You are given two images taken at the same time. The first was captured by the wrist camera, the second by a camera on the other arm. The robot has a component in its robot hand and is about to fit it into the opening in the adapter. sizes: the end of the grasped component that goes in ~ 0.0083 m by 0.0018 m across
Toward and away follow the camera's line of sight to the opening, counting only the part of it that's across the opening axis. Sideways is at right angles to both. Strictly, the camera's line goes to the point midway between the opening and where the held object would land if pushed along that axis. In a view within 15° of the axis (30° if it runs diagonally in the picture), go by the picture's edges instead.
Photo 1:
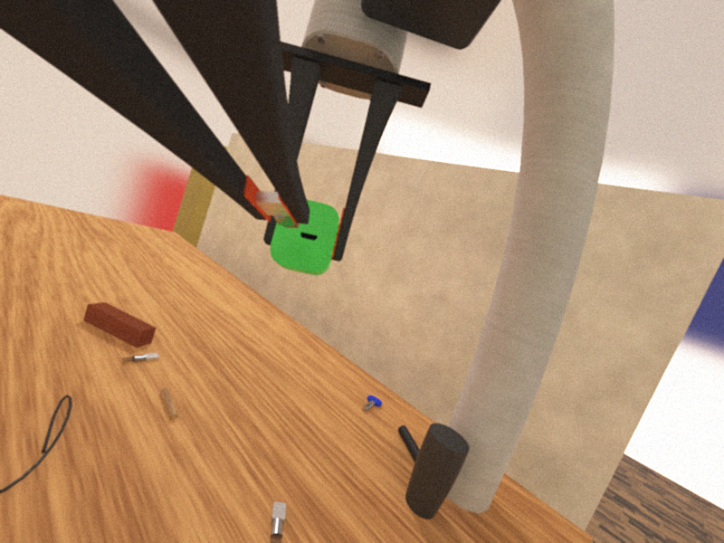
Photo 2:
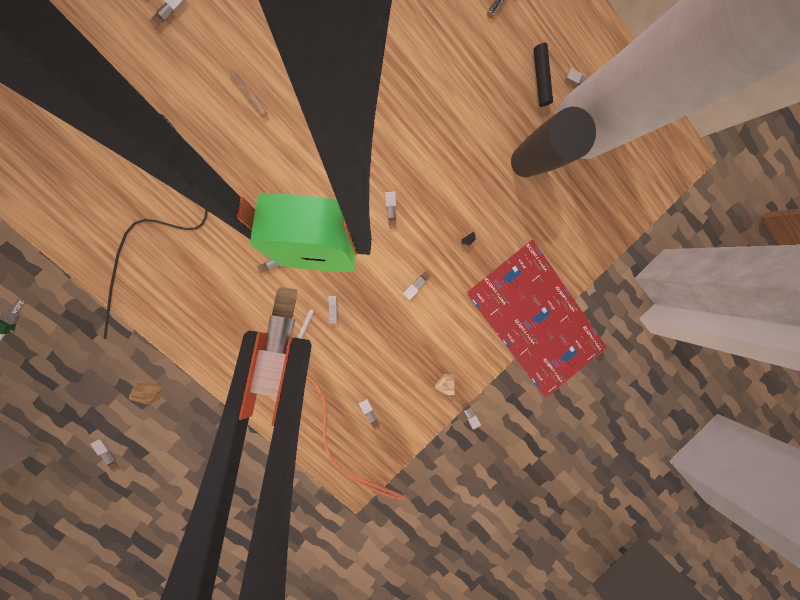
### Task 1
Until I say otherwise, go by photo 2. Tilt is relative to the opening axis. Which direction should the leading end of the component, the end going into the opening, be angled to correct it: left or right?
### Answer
left
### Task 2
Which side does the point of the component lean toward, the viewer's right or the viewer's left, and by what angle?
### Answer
The viewer's right, 4°
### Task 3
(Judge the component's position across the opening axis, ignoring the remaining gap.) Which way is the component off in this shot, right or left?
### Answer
It's off to the left.
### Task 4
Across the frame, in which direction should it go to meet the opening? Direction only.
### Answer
right
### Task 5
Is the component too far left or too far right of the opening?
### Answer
left
